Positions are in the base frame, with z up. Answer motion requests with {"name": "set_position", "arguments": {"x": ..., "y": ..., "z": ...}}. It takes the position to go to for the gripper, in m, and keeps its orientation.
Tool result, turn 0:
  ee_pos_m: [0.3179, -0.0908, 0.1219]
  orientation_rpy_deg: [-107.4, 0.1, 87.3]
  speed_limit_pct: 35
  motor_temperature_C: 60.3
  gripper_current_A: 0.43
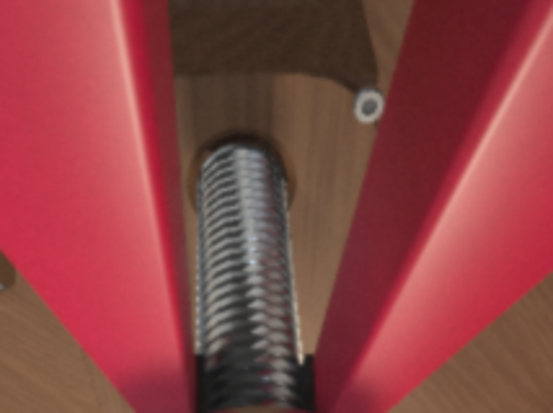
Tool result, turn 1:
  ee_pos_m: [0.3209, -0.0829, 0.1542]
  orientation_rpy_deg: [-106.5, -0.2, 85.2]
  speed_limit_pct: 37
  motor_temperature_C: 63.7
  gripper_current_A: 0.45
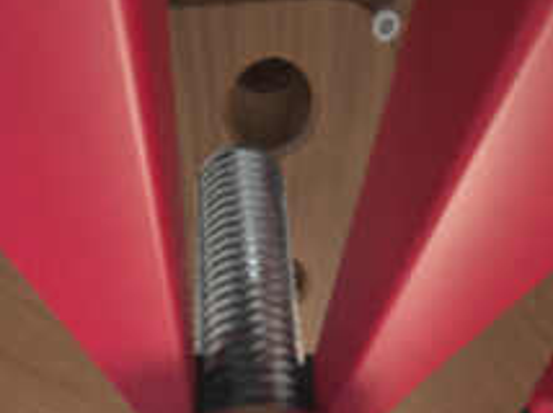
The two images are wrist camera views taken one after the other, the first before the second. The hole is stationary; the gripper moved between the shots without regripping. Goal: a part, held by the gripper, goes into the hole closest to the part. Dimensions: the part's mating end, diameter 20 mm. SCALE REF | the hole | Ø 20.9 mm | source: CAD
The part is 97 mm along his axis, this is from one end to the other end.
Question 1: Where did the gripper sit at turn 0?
[0.3179, -0.0908, 0.1219]
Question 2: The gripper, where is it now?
[0.3209, -0.0829, 0.1542]
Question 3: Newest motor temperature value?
63.7 C
